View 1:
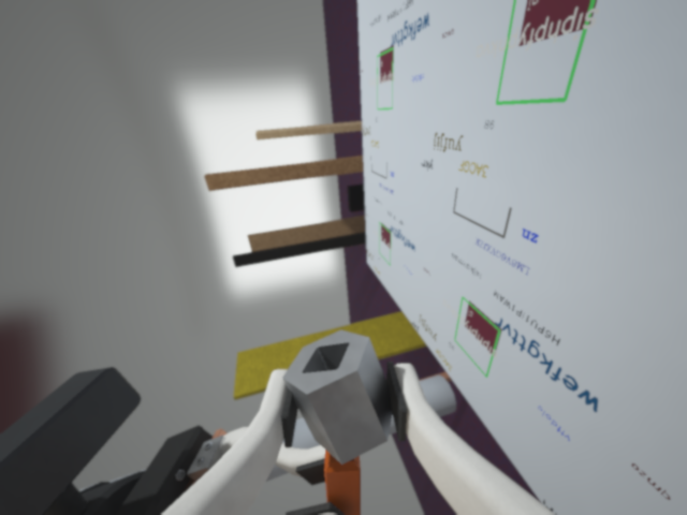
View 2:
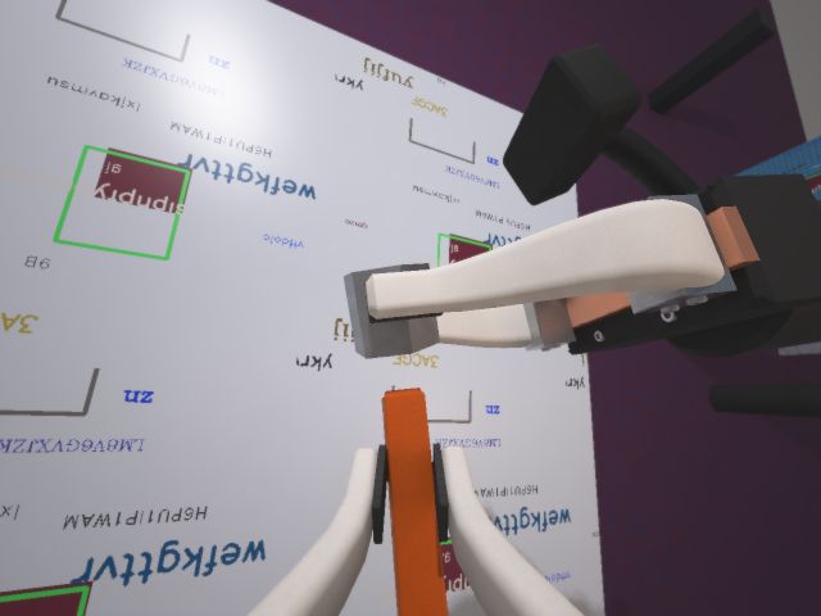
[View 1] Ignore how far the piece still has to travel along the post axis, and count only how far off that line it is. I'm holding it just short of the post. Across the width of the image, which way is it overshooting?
To the right.
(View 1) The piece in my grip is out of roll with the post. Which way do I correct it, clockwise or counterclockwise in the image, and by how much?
Counterclockwise, by 19°.
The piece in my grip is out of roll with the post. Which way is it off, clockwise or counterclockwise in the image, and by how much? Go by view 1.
Clockwise, by 19°.
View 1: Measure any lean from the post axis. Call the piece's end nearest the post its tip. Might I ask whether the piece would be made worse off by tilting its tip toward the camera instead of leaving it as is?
Yes
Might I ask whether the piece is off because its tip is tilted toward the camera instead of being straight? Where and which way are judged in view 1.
Yes
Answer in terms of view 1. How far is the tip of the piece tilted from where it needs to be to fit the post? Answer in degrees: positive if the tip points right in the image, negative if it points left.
+19°
